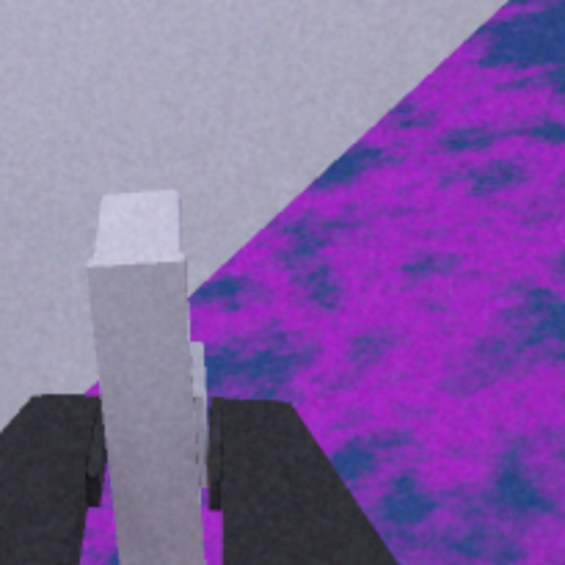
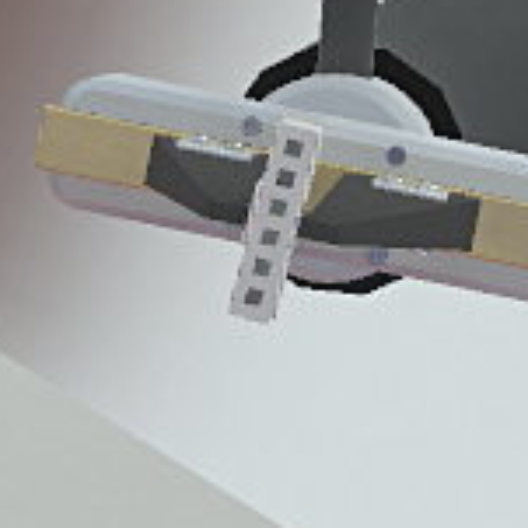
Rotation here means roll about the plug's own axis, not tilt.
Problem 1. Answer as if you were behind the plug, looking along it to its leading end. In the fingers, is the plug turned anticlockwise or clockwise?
Anticlockwise
